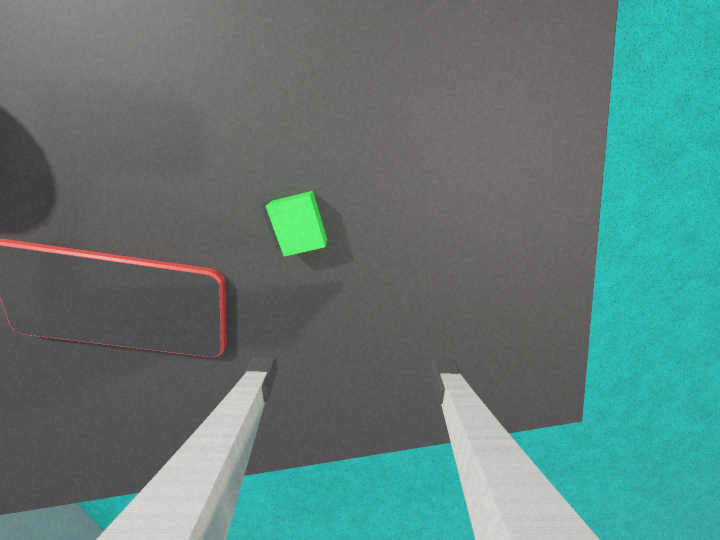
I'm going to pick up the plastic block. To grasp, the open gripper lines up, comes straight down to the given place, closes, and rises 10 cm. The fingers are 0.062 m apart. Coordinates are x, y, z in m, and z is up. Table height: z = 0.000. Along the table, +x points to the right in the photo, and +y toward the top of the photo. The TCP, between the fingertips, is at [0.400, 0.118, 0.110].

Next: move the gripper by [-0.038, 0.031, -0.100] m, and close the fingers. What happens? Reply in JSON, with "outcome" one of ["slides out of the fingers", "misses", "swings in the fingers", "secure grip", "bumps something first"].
{"outcome": "secure grip"}
